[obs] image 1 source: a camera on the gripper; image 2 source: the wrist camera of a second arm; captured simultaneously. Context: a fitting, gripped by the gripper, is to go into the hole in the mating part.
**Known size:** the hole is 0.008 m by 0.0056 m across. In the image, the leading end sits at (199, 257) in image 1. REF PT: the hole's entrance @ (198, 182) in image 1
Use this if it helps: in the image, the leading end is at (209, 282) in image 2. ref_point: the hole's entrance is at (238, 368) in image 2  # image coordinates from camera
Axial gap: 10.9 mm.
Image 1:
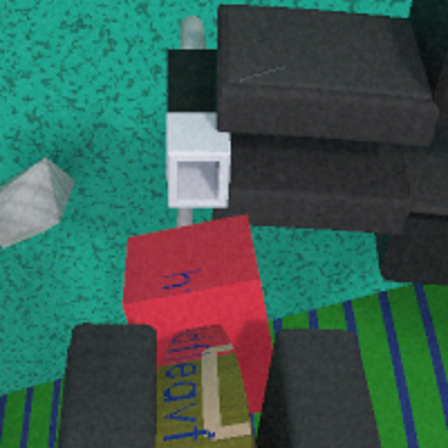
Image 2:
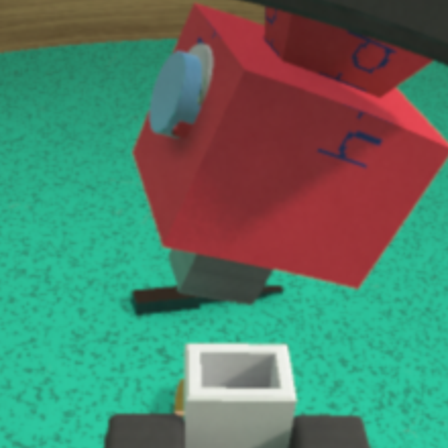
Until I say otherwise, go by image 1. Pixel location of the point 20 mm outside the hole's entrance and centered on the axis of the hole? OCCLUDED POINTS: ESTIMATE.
(201, 295)
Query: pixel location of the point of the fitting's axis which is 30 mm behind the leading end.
(210, 400)
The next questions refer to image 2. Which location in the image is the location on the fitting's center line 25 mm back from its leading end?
(334, 46)
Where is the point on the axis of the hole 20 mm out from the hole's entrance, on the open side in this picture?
(253, 198)
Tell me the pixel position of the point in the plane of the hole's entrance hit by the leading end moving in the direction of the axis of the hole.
(205, 368)
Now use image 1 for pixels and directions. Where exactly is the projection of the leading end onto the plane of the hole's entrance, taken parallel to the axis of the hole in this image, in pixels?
(198, 199)
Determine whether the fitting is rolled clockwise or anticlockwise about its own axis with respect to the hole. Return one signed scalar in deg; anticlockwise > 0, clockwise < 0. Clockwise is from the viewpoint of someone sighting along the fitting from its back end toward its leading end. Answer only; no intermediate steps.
12
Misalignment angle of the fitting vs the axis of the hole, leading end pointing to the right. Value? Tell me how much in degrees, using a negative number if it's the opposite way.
-1
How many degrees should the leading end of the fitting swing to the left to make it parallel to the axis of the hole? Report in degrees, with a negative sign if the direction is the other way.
-1
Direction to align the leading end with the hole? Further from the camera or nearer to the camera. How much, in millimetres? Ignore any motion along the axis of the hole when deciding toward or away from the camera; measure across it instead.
nearer, 3.4 mm
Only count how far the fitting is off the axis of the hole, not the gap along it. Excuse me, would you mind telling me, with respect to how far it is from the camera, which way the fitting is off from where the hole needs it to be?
Too far from the camera
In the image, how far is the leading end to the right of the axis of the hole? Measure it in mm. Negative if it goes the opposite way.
-0.1
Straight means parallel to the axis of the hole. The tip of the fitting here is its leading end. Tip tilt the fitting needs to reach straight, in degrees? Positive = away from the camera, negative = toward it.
-21°
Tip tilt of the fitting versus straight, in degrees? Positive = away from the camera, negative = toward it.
+21°
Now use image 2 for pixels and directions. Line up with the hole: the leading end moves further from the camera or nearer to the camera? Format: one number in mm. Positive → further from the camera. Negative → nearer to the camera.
0.3
